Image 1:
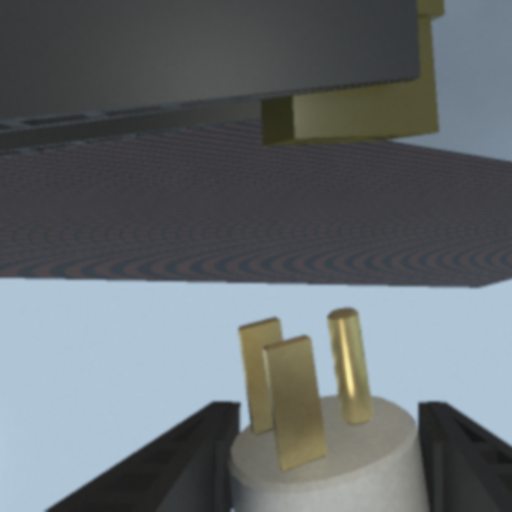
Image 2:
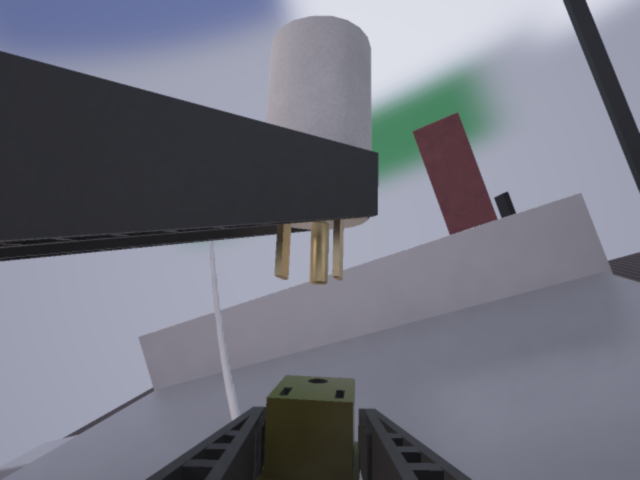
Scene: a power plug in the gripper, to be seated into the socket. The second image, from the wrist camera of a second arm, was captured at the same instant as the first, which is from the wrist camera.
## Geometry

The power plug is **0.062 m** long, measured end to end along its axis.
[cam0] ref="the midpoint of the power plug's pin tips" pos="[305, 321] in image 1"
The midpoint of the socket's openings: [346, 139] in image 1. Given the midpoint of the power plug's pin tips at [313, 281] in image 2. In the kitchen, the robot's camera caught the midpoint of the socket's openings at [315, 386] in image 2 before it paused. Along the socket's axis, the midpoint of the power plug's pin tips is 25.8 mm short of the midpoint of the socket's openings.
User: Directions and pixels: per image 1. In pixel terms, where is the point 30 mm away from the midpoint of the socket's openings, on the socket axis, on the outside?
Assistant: [358, 342]
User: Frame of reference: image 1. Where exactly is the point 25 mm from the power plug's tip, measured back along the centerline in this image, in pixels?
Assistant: [330, 499]
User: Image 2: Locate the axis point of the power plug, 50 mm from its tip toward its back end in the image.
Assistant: [320, 91]
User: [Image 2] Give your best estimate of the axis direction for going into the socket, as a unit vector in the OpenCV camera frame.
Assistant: [-0.02, 0.99, -0.13]
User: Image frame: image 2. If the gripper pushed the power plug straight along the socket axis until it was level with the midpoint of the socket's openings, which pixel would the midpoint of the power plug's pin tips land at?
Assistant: [311, 396]
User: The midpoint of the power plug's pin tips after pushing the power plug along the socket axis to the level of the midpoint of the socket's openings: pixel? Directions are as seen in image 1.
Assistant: [295, 142]
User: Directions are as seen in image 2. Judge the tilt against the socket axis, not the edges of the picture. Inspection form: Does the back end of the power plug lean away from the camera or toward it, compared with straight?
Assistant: The back end leans 5° away from the camera.
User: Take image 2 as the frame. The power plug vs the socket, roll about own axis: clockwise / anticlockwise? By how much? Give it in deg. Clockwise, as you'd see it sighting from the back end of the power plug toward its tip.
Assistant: clockwise, 4°
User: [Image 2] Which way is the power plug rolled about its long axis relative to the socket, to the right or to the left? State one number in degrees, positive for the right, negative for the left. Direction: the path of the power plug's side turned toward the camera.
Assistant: -4
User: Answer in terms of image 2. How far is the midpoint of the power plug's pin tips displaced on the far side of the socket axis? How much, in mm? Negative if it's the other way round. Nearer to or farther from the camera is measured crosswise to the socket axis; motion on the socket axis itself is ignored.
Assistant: -7.9
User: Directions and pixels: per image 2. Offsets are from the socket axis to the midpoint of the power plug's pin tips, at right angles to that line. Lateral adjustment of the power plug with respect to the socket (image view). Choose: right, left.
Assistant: Right
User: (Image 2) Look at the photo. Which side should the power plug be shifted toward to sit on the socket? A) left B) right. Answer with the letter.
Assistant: B
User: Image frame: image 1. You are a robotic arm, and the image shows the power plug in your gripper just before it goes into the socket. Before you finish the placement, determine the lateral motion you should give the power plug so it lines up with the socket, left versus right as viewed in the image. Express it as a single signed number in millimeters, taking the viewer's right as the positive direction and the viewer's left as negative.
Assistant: +7.5 mm
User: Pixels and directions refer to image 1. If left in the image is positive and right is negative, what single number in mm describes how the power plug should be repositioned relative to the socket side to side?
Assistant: -7.5 mm
